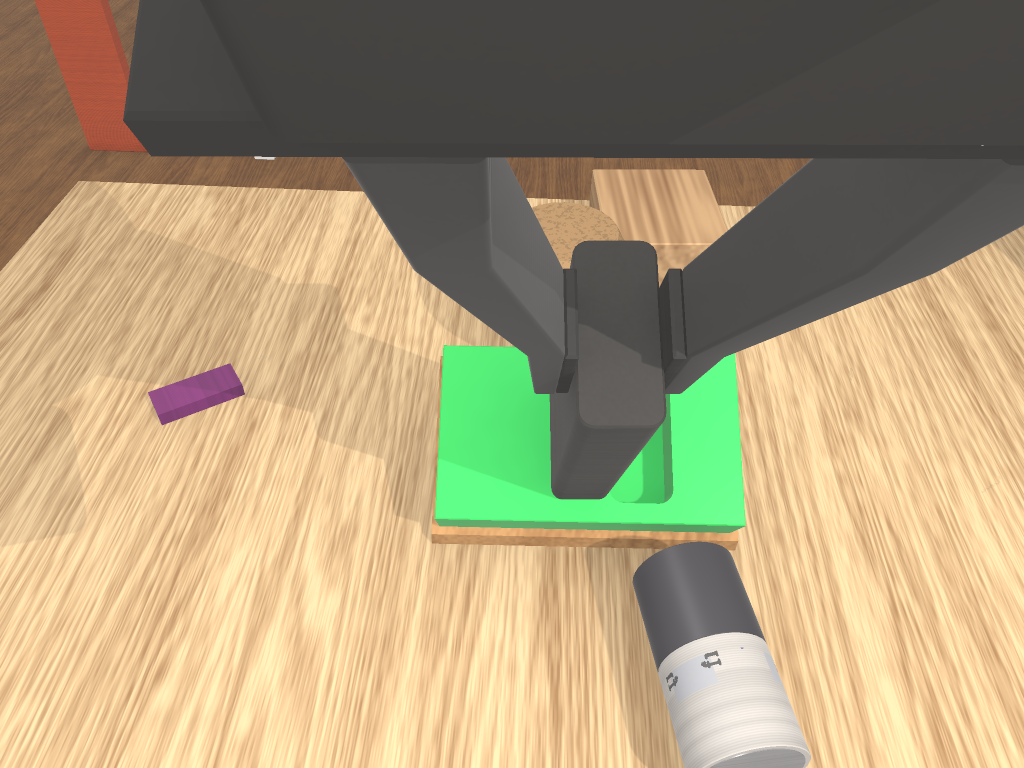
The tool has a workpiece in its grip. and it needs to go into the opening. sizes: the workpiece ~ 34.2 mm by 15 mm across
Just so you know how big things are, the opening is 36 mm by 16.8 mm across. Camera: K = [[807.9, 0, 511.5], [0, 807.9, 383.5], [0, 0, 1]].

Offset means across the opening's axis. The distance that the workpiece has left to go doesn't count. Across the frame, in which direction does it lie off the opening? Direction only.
left
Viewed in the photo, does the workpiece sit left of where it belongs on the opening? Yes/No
Yes
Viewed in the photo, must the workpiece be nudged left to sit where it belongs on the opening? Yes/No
No
